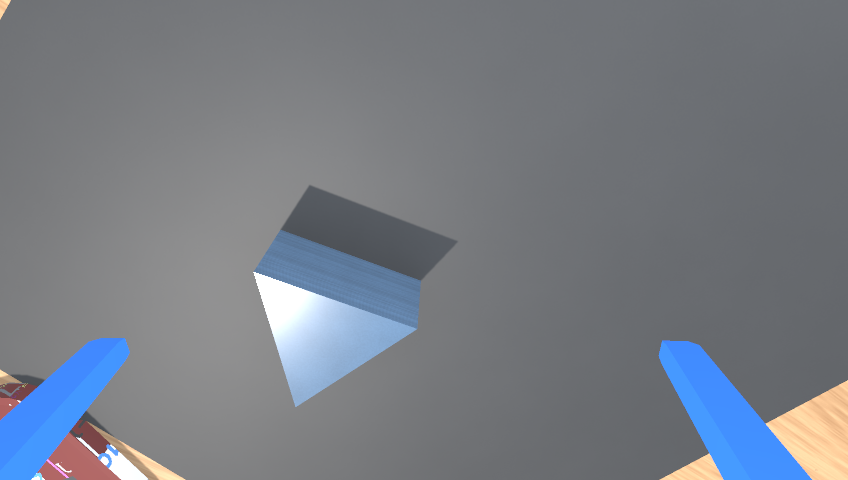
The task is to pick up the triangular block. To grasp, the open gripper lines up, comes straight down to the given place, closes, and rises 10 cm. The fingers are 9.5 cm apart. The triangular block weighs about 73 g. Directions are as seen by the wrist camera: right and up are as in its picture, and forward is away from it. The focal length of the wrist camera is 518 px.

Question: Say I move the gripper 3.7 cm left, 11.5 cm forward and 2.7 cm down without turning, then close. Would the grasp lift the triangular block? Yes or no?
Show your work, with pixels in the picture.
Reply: Open fingertips: [198, 354] and [434, 356]
Their height above the table: 4.8 cm
Way in: clear.
Between the pads: nothing. They close 1.0 cm short of it.
Answer: No
